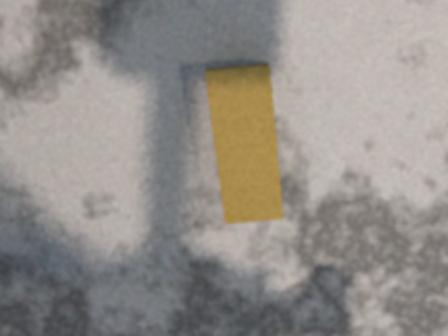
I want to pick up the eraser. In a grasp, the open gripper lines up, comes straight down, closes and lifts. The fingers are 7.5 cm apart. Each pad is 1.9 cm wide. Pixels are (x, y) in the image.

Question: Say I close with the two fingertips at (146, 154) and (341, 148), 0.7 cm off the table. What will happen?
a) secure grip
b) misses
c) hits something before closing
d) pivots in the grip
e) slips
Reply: a
